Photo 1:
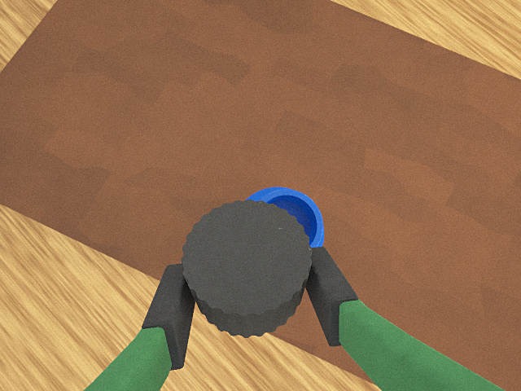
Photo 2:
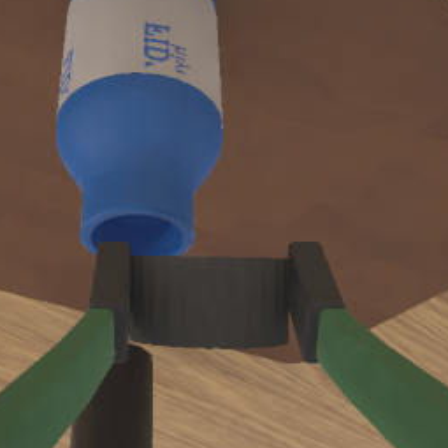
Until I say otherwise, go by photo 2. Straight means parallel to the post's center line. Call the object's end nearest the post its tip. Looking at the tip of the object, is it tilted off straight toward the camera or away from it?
Toward
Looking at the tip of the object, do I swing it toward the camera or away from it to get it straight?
Away
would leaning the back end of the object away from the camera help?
no
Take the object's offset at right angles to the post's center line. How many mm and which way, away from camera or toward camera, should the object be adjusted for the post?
17.6 mm away from the camera.
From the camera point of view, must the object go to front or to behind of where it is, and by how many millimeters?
To behind, 17.6 mm
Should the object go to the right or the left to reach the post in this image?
The left
